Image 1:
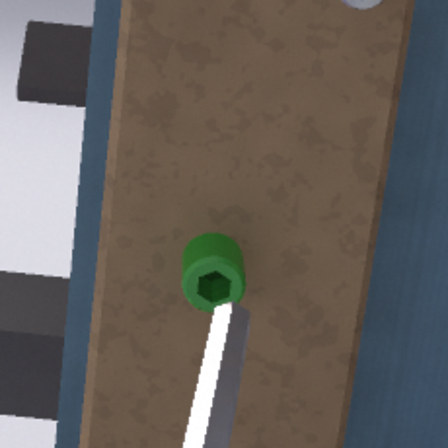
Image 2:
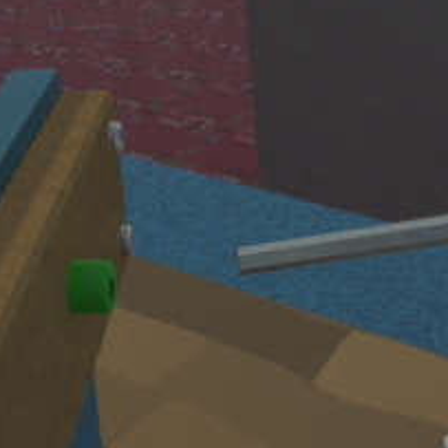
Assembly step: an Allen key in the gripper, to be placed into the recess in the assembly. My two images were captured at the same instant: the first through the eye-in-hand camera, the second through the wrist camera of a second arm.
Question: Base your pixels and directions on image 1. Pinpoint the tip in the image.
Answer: (233, 317)
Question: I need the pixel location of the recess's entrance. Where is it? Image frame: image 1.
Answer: (214, 287)
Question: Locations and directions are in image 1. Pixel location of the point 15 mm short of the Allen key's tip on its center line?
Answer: (211, 424)
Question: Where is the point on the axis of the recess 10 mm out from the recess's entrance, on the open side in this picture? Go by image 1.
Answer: (217, 346)
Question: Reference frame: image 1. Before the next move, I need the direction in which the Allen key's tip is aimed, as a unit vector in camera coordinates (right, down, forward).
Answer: [0.21, -0.24, 0.95]
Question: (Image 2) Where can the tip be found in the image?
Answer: (239, 261)
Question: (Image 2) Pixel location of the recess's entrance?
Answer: (112, 287)
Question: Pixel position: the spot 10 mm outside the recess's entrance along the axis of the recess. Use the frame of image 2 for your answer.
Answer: (191, 287)
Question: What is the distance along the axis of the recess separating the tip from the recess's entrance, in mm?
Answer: 15.5 mm
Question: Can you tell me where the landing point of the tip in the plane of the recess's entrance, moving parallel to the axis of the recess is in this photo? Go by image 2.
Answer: (121, 262)
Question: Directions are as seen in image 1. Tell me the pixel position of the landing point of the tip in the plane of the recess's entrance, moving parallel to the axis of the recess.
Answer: (225, 227)
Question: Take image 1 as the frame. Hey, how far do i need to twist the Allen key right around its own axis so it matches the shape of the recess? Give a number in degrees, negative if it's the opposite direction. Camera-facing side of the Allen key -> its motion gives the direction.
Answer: 6
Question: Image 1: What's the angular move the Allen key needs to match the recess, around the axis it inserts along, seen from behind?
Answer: 6 degrees clockwise
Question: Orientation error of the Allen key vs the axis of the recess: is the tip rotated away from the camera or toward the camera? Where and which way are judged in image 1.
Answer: Away
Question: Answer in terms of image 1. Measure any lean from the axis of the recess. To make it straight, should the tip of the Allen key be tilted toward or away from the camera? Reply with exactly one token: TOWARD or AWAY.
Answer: TOWARD
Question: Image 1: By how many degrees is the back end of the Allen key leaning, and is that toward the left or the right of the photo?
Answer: 9°, toward the left.
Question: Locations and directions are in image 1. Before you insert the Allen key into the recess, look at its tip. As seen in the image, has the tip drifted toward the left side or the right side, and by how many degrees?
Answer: The right side, 9 degrees
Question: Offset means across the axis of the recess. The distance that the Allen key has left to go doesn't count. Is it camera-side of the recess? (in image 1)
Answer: Yes.
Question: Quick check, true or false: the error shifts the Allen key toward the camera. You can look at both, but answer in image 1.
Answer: True
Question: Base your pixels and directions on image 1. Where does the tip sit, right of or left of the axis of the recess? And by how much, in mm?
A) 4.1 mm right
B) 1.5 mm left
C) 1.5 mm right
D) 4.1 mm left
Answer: C
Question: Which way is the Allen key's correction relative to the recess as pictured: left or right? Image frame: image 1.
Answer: Left
